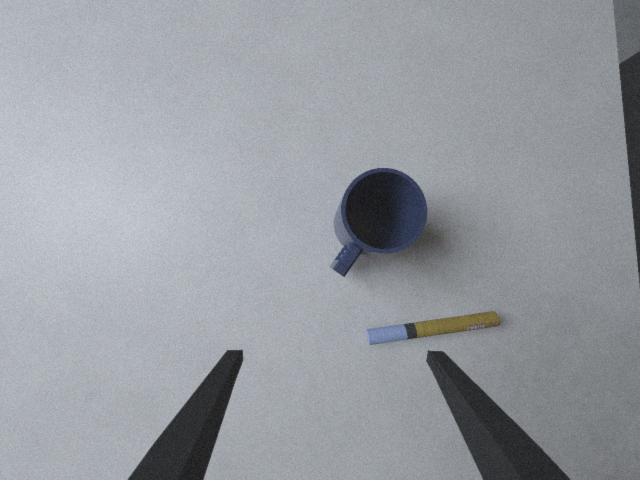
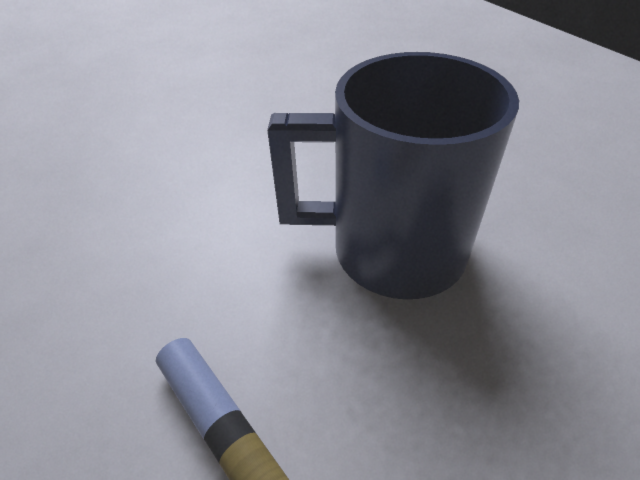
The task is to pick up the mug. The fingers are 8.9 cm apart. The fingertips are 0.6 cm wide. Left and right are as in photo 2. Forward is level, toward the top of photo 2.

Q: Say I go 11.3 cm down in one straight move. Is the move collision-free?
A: Yes.
